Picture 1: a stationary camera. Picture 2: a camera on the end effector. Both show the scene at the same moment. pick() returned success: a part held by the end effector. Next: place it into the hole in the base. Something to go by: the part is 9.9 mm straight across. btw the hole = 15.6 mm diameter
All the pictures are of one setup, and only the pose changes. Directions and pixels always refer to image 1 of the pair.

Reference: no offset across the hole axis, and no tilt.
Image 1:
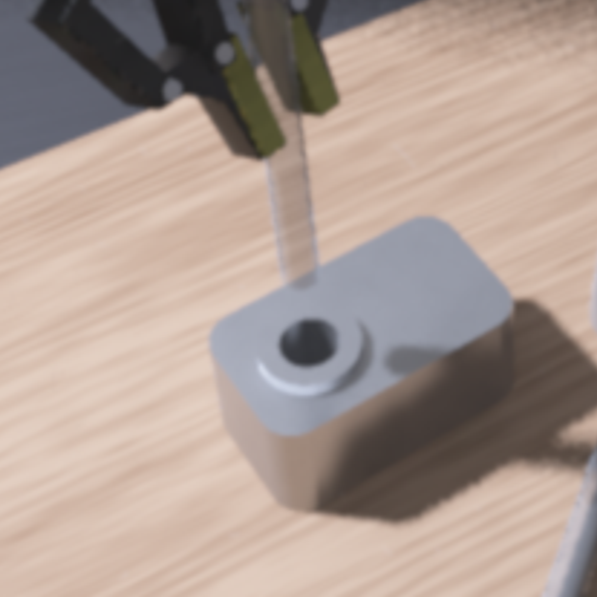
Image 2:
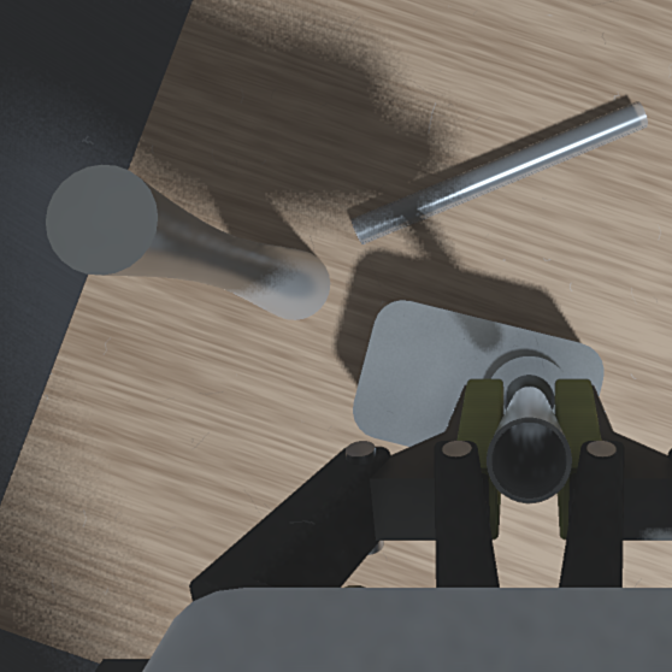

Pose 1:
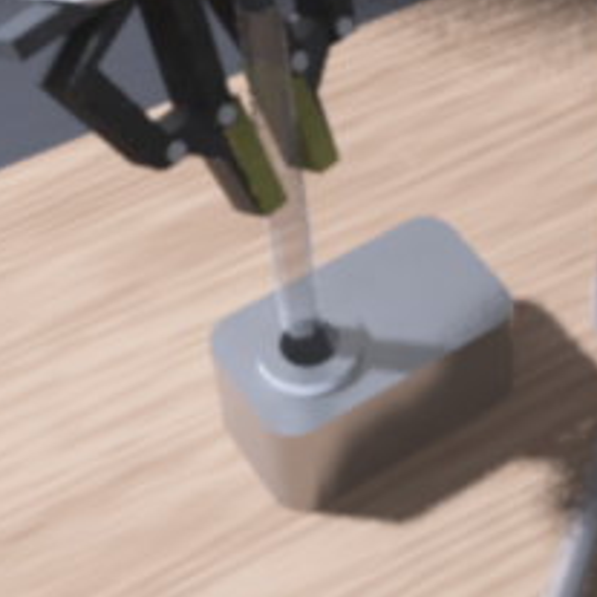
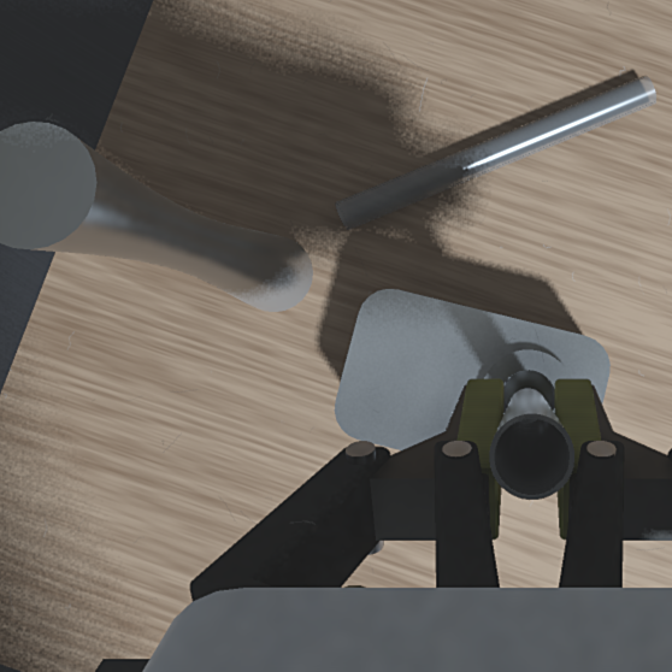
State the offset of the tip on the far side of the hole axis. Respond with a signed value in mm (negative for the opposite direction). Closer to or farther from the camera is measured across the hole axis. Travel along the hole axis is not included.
1.6
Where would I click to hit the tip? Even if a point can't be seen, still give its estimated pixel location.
(301, 321)
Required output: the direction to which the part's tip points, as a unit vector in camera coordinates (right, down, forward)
[0.03, 0.77, 0.64]

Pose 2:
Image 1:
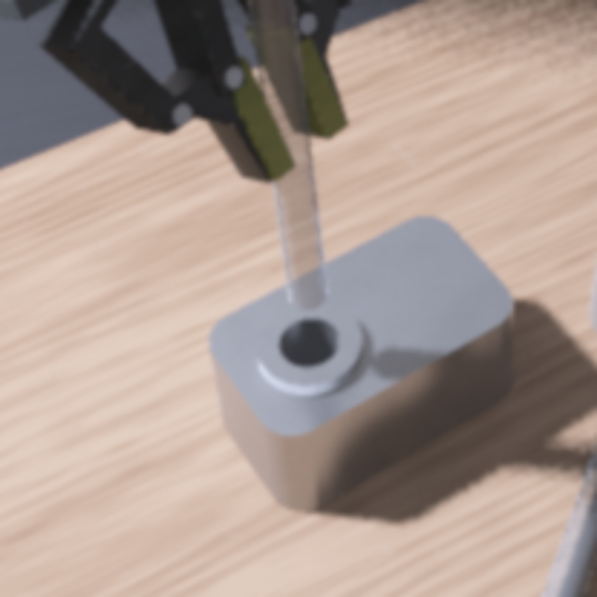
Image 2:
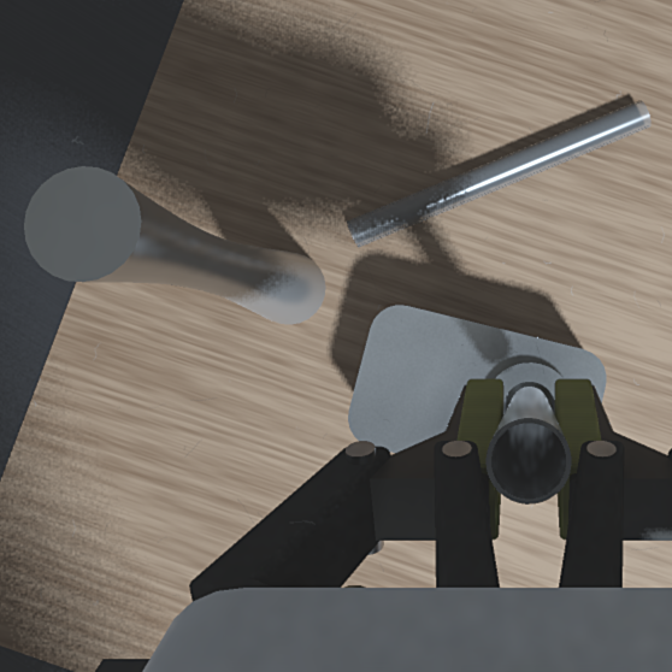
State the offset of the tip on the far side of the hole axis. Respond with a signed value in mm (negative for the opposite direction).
-1.6
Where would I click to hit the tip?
(308, 294)
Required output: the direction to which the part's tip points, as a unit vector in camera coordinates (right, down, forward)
[0.02, 0.77, 0.63]

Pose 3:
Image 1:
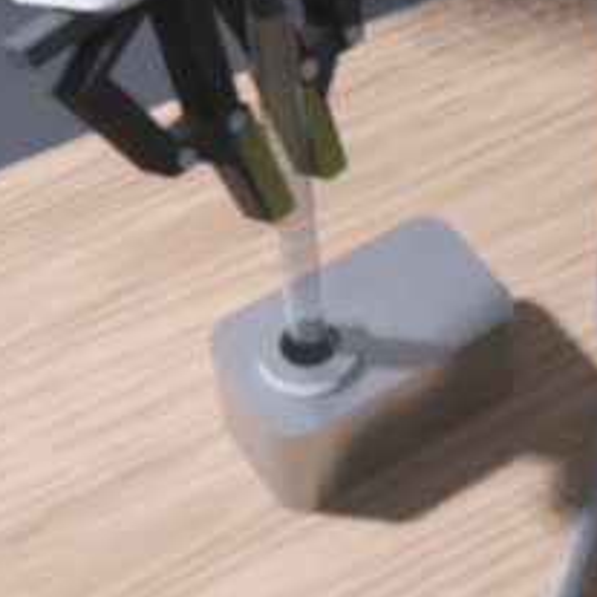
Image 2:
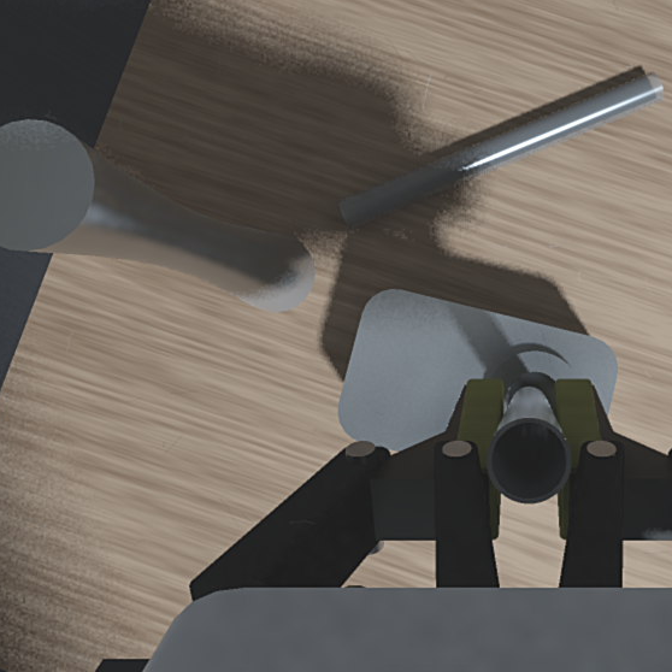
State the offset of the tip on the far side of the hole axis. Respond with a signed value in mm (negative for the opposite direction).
1.8
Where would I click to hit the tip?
(309, 328)
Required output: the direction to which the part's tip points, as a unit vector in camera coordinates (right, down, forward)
[0.02, 0.77, 0.63]

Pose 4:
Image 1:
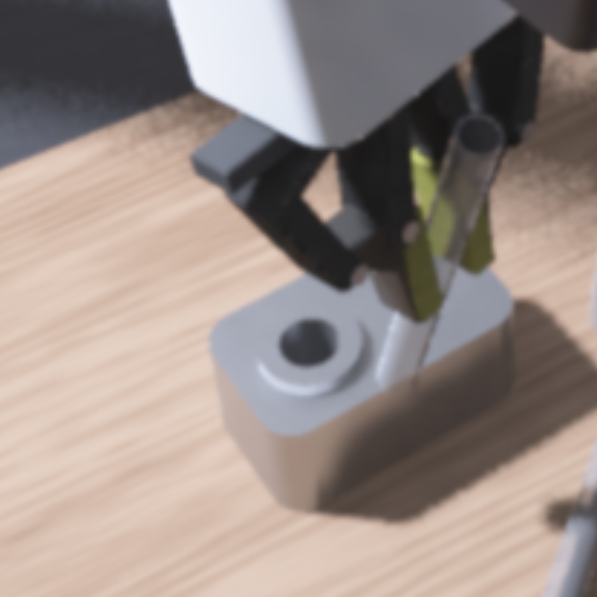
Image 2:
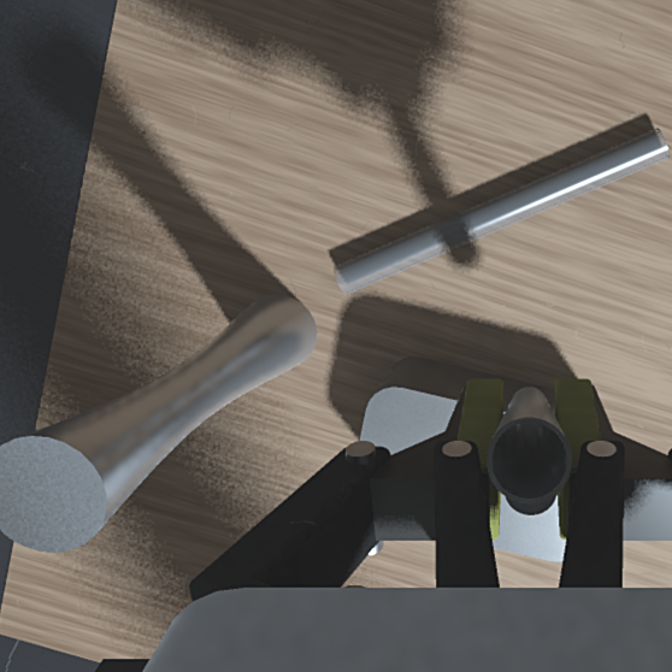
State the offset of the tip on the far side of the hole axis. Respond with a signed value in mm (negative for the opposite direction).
-23.8
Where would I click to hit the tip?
(396, 376)
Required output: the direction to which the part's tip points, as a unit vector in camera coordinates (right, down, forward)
[-0.19, 0.62, 0.76]

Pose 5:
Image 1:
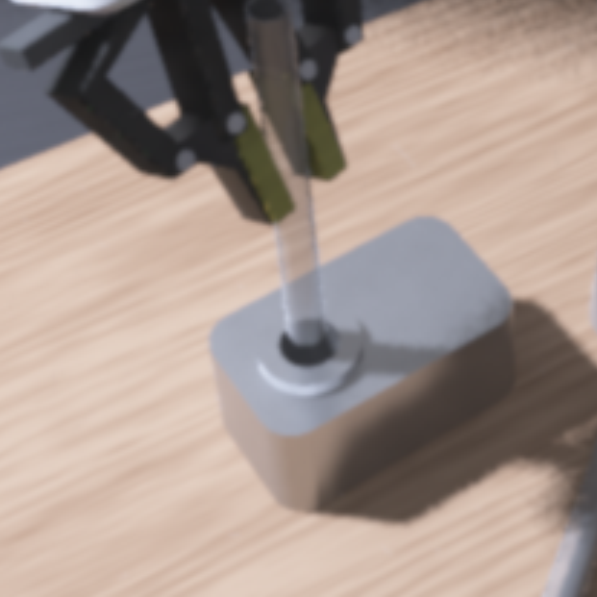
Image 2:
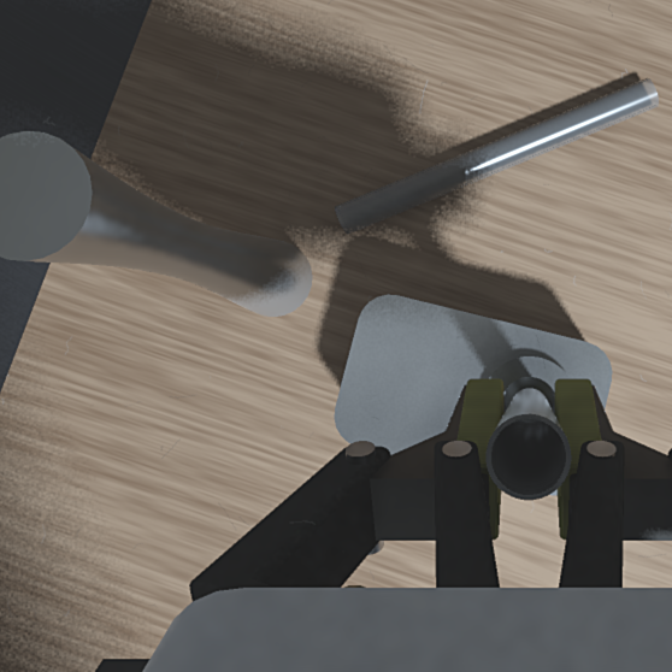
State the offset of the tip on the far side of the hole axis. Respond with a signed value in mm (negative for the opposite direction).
0.1
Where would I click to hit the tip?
(307, 329)
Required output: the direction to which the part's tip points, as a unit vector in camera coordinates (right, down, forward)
[0.02, 0.77, 0.64]
